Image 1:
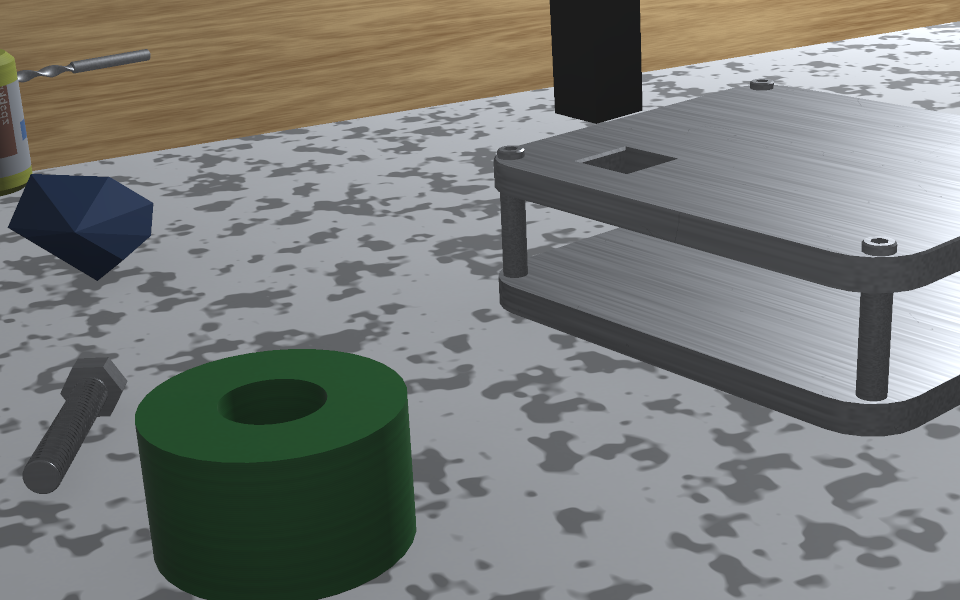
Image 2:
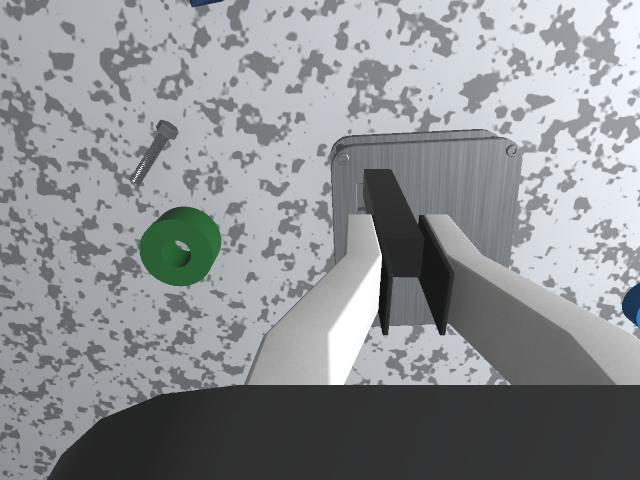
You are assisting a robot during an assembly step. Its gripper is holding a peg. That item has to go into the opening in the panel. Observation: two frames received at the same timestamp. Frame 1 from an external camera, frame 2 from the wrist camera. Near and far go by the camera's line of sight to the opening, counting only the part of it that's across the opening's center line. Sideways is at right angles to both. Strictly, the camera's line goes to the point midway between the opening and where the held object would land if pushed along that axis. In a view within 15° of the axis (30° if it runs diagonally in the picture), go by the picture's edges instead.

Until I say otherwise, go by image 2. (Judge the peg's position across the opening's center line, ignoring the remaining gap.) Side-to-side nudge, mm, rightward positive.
-5.0 mm

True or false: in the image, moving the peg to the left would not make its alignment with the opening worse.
True

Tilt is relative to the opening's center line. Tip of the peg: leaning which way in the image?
Right

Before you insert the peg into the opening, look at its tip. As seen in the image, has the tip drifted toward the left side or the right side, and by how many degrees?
The right side, 2 degrees

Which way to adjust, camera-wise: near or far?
Far.

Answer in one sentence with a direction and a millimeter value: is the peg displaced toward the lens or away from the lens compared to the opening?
It is displaced 7.9 mm toward the lens.
